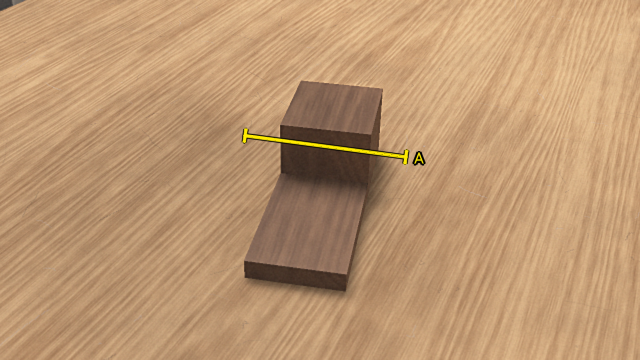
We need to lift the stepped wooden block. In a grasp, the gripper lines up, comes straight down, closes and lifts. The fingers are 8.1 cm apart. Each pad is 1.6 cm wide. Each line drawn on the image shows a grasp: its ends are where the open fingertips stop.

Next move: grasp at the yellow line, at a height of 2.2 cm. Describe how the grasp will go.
It's held firmly, and lifts cleanly.

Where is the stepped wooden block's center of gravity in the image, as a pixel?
(327, 159)
